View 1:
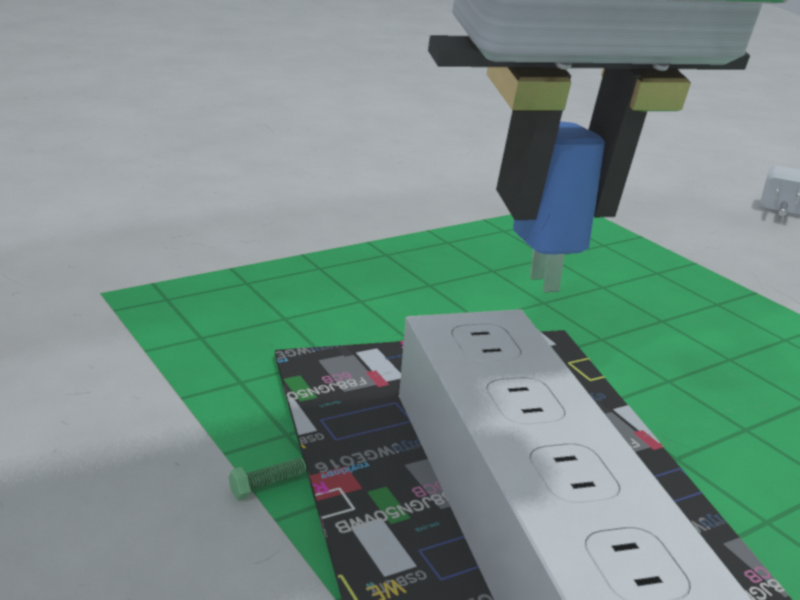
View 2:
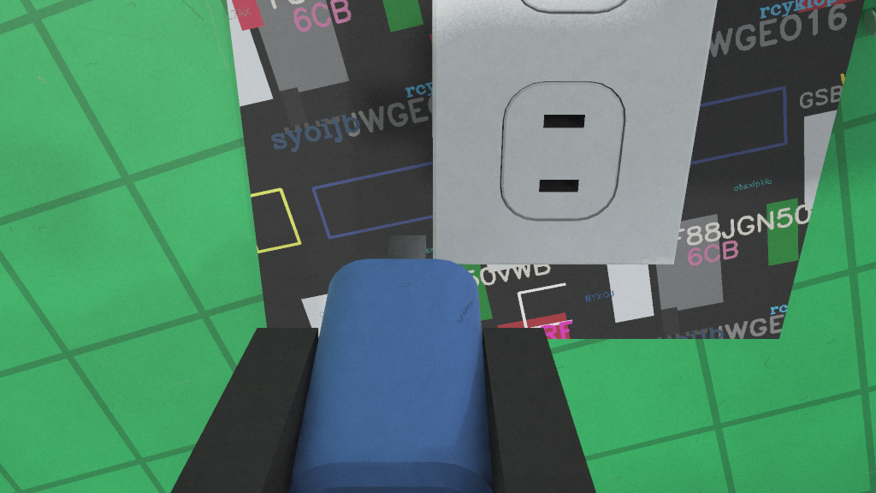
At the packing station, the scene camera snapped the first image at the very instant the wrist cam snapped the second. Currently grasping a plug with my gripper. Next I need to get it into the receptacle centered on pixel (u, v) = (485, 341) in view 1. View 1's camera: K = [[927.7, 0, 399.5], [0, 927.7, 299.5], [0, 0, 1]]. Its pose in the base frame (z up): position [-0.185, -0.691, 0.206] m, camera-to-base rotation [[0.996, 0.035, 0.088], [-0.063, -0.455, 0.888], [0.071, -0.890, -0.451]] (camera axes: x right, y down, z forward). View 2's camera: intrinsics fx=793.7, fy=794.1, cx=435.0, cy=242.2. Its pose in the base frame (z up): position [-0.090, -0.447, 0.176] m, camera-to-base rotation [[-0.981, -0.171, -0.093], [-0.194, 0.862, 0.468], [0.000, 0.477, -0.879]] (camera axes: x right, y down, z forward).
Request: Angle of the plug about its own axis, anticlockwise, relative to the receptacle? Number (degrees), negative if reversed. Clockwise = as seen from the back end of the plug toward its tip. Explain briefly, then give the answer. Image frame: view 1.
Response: Across its tip, its midline runs from (536,285) to (551,284)
Matched to the receptacle, that would run from (536,285) to (551,284)
So it's rolled about 0°
Answer: 0
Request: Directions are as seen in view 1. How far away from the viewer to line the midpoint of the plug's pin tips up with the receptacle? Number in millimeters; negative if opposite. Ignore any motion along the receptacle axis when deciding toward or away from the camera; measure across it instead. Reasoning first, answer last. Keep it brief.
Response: View 1: tip at (544,285), receptacle at (485,341)
View 2: tip at (408,268), receptacle at (561,154)
Let g be the gap along the axis, d the offset away from view 1's camera, and s the offset to the right in view 1
s ≈ 18.5 mm
In view 1 it looks 24.5 mm out along the axis: 0.88 g + 0.48 d - 0.01 s = 24.5
In view 2 it looks -32.0 mm across the axis (right is positive): -0.74 d - 0.67 s = -32.0
Solving: g = 13.6 mm, d = 26.5 mm
Answer: -26.5
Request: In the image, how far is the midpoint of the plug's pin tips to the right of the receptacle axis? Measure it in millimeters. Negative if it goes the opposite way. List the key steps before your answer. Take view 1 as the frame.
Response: Tip at (544,285), receptacle at (485,341)
Gap along the axis ≈ 13.7 mm
Pushed straight in, it lands at (539,316)
Its miss has a component of 49.2 px to the right
Scale that way ≈ 2.66 px/mm
Offset = 49.2 / 2.66 = 18.5 mm
Answer: 18.5
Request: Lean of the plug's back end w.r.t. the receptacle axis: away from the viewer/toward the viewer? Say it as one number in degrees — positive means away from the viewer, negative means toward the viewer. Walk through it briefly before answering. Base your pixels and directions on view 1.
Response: If it were straight, the plug would be seen about 65° from end-on
It's seen about 68° from end-on
Its back end leans 68 - 65 = 3° away from the viewer, so its tip points toward the viewer
Answer: 3
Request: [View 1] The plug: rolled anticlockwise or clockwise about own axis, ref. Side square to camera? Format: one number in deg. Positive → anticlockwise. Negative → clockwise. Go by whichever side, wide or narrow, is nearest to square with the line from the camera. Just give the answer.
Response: 26
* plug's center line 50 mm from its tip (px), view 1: (560,157)
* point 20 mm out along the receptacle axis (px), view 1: (492,293)
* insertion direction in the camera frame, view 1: [-0.07, 0.89, 0.45]
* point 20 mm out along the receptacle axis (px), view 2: (578,201)
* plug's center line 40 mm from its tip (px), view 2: (399,433)
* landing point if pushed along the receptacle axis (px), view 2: (410,232)
